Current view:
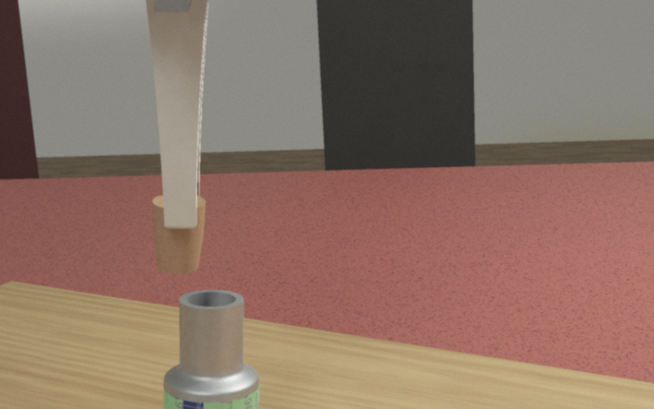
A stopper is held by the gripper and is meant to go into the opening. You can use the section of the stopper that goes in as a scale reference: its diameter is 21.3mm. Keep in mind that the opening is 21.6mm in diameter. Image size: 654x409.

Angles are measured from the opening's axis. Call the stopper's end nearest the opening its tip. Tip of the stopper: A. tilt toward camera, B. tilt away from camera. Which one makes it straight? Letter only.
A
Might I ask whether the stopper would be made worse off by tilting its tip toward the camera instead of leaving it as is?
No
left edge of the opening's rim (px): [186, 299]
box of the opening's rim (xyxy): [186, 291, 235, 306]
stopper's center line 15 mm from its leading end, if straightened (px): [177, 232]
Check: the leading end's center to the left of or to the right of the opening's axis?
left
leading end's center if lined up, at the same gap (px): [211, 266]
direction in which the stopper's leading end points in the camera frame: [-0.06, 0.95, 0.31]
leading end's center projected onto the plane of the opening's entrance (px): [178, 298]
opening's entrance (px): [211, 299]
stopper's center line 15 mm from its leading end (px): [178, 233]
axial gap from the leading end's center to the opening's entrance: 0.0148 m
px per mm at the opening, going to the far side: 0.7
